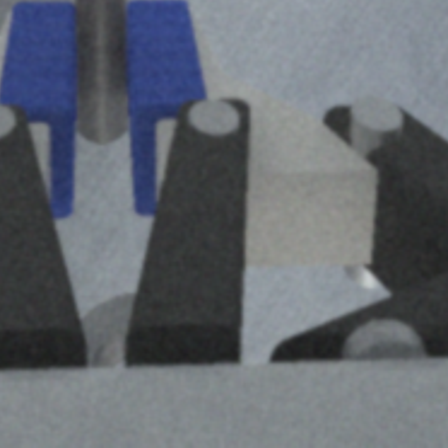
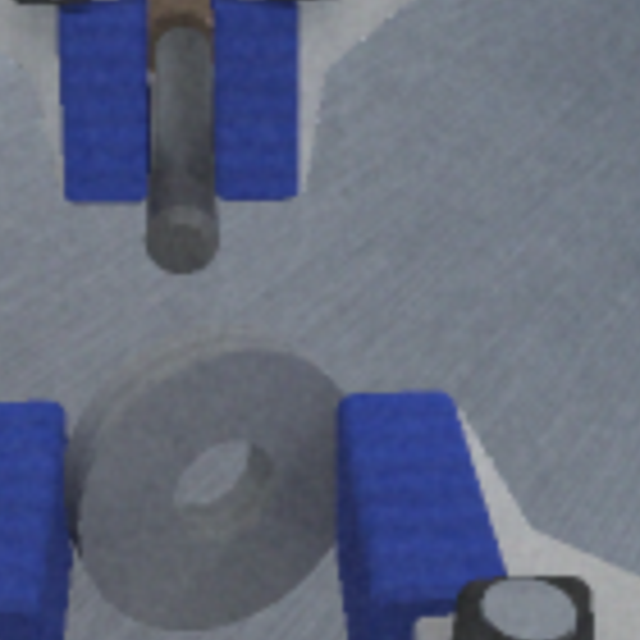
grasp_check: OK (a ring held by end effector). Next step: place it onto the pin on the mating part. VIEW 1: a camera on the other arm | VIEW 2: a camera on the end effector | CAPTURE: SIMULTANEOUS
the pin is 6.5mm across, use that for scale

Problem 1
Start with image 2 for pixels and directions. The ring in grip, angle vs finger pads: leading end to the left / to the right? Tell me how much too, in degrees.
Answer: 21° left
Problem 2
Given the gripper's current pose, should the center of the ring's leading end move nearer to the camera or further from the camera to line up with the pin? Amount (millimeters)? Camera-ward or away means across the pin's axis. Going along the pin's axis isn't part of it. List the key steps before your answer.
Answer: Image 2: leading end at (200, 457), pin at (182, 246)
Image 1: leading end at (116, 358), pin at (102, 133)
Let g be the gap along the axis, d the offset away from image 2's camera, and s the offset to the right in image 2
s ≈ 1.3 mm
In image 2 it looks 13.4 mm out along the axis: 0.45 g + 0.89 d - 0.01 s = 13.4
In image 1 it looks 26.2 mm out along the axis: 0.8 g - 0.6 d - 0.01 s = 26.2
Solving: g = 32.0 mm, d = -1.1 mm
Answer: 1.1 mm further
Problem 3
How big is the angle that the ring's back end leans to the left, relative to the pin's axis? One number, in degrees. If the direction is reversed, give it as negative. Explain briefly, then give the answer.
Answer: Leading end at (200, 457)
10 mm back along its center line: (262, 546)
If it were straight, that would be at (202, 557)
The difference has a component of 61.1 px to the right
At about 16.88 px/mm, that's 61.1 / 16.88 = 3.6 mm
Its back end leans asin(3.6 / 10) = 21° that way, so its leading end points to the left
Answer: -21
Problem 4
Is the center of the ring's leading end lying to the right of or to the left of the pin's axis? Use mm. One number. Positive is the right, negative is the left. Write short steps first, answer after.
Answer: Leading end at (200, 457), pin at (182, 246)
Gap along the axis ≈ 32.0 mm
Pushed straight on, it lands at (197, 235)
Its miss has a component of 15.4 px to the right
Scale that way ≈ 11.62 px/mm
Offset = 15.4 / 11.62 = 1.3 mm
Answer: 1.3
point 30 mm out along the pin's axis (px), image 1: (105, 338)
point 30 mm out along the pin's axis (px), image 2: (180, 452)
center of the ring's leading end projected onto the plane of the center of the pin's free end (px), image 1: (113, 138)
